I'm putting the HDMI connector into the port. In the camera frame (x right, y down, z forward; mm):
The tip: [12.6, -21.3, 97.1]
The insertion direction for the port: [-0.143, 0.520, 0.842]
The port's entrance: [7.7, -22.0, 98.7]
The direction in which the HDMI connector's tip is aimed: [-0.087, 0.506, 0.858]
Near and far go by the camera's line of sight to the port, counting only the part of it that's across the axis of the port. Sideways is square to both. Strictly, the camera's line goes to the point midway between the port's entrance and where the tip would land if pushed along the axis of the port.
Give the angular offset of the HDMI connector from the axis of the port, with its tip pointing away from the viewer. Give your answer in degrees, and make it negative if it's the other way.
2
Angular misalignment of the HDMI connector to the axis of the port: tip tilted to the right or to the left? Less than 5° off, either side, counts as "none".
none
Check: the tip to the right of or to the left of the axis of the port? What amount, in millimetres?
4.9 mm right
